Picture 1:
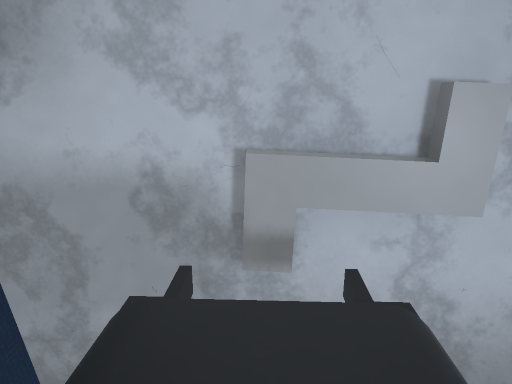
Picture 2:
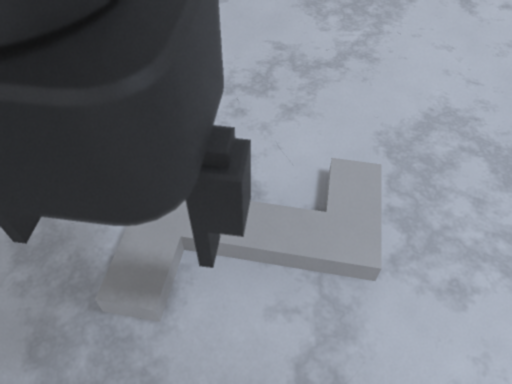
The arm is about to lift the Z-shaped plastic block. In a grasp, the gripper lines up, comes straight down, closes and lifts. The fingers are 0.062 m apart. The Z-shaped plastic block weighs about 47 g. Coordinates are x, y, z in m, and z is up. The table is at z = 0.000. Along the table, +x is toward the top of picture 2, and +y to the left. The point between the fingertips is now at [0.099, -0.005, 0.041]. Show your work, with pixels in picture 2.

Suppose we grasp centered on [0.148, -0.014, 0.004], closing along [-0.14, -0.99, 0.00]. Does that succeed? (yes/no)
Open fingertips: [114, 187] and [237, 201]
Their height above the table: 0.004 m
Way in: a finger hits the Z-shaped plastic block at [244, 199].
Answer: no
